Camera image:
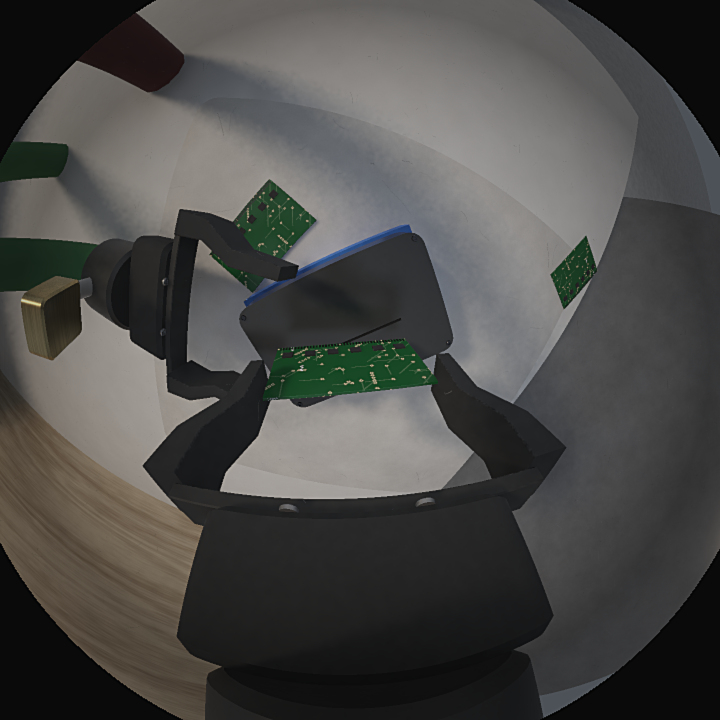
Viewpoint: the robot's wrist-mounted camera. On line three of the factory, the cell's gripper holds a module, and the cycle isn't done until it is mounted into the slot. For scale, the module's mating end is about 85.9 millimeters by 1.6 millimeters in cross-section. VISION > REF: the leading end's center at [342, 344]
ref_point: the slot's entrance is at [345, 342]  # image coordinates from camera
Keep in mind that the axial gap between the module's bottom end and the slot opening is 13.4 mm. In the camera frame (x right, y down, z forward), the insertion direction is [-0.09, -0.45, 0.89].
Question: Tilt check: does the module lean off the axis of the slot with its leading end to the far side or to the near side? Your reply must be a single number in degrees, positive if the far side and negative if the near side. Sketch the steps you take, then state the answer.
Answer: If it were straight, the module would be seen about 25° from end-on
It's seen about 24° from end-on
Its back end leans 25 - 24 = 1° to the near side, so its leading end points to the far side
So: 1
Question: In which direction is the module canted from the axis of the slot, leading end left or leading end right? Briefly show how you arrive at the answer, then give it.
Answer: Leading end at [342, 344]
50 mm back along its center line: [351, 384]
If it were straight, that would be at [344, 387]
The difference has a component of 7.0 px right
At about 2.04 px/mm, that's 7.0 / 2.04 = 3.4 mm
Its back end leans asin(3.4 / 50) = 4° that way, so its leading end points left
So: Left
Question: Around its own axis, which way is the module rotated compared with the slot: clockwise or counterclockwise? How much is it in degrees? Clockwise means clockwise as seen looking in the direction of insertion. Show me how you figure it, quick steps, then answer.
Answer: Across its leading end, its midline runs from [281, 349] to [401, 339]
Matched to the slot, that would run from [289, 369] to [398, 318]
So it's rolled about 22° clockwise
So: Clockwise, 22 degrees
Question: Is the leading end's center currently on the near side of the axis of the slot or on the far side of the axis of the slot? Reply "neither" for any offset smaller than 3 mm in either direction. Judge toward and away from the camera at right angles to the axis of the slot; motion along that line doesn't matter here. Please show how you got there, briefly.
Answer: Leading end at [342, 344], slot at [345, 342]
Gap along the axis ≈ 13.4 mm
Pushed straight in, it lands at [342, 336]
Its miss has a component of 6.6 px to the near side
Scale that way ≈ 1.28 px/mm
Offset = 6.6 / 1.28 = 5.2 mm
So: Near side
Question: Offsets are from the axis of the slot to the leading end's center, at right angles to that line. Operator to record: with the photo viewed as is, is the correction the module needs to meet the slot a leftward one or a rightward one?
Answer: Rightward
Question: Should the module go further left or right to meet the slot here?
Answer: right
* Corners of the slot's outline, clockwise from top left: [295, 363], [398, 318], [399, 321], [296, 365]
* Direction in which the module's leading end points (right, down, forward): [-0.16, -0.43, 0.89]
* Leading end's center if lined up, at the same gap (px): [346, 350]
